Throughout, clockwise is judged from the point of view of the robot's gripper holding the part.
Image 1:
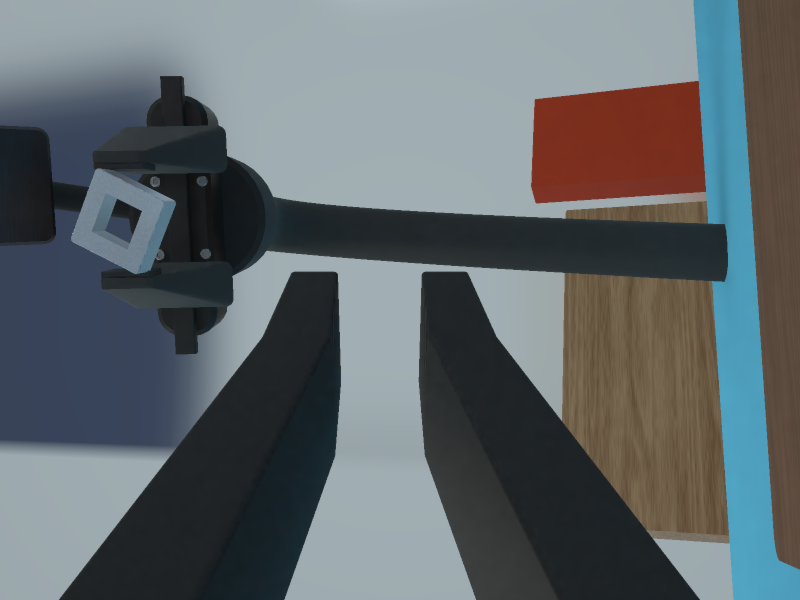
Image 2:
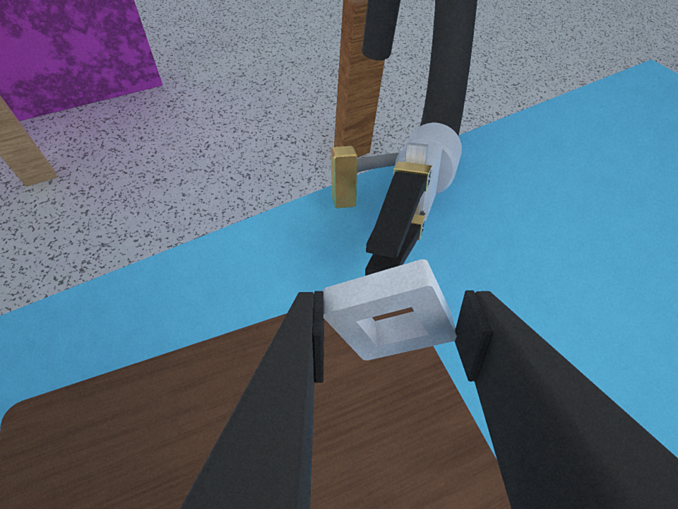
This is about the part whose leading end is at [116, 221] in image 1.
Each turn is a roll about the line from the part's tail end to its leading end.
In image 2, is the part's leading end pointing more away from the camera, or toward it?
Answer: away
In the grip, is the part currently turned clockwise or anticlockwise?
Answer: anticlockwise
